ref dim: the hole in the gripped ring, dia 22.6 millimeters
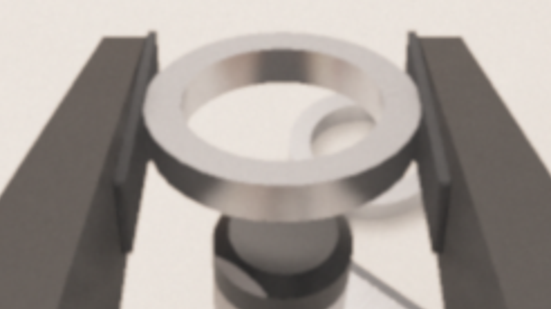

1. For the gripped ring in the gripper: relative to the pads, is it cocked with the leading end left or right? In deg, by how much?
0 degrees

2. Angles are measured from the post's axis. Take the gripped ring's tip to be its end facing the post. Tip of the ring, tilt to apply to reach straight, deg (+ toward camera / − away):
-12°

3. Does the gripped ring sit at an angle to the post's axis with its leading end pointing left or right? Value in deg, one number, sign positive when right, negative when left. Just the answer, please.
2

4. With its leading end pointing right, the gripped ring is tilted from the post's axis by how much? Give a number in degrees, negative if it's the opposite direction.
2

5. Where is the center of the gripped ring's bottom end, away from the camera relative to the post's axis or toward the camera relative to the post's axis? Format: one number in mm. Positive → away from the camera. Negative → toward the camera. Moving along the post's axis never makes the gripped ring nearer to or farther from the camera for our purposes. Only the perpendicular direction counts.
10.0

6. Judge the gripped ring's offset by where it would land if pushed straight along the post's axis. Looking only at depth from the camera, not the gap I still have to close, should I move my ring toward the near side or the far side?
Toward the near side.

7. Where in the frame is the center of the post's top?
[283, 229]

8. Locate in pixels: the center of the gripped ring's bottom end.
[282, 136]

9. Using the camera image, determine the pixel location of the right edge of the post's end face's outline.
[337, 232]

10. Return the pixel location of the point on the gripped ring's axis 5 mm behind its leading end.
[282, 100]

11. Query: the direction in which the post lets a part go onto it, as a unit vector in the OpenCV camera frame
[-0.03, 0.79, 0.61]

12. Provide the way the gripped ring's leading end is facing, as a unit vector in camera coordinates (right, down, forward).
[0.00, 0.90, 0.43]

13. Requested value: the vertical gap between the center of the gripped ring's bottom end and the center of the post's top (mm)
4.5 mm

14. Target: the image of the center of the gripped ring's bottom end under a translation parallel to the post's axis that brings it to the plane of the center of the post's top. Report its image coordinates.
[280, 162]
